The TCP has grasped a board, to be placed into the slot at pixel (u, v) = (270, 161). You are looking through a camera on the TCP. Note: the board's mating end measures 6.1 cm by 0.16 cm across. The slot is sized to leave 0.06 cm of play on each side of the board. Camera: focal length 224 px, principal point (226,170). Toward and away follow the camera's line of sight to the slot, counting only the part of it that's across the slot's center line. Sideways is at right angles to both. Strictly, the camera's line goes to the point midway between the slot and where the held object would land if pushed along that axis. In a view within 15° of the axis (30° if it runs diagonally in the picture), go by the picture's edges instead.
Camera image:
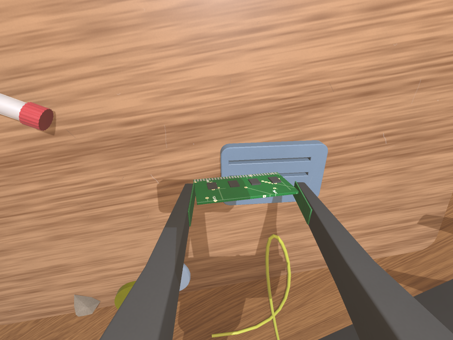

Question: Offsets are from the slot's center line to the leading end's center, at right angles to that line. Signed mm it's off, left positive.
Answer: 26.8 mm
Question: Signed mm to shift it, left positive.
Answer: -26.8 mm
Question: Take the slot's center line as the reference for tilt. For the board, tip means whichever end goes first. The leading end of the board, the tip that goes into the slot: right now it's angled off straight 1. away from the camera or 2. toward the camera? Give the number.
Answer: 1
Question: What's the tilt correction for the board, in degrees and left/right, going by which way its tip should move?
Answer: 9° right
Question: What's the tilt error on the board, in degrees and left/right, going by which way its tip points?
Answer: 9° left
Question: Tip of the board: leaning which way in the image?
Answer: Left
